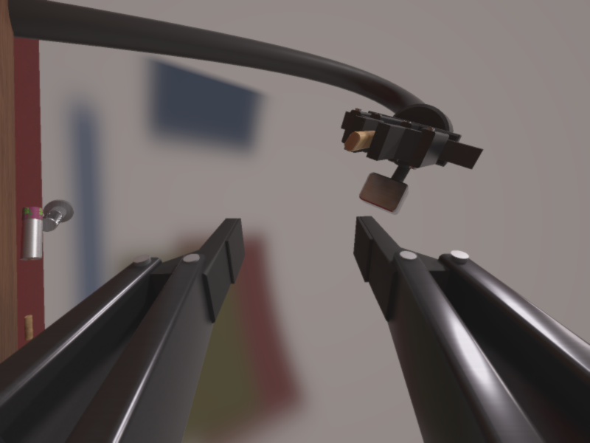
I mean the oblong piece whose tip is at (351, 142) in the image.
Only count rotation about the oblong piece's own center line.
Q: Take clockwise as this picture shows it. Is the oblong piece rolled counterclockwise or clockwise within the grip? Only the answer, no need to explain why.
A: Clockwise
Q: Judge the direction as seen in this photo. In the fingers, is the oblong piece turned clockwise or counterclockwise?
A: Clockwise
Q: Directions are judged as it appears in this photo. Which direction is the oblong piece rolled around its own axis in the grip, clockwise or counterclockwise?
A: Clockwise
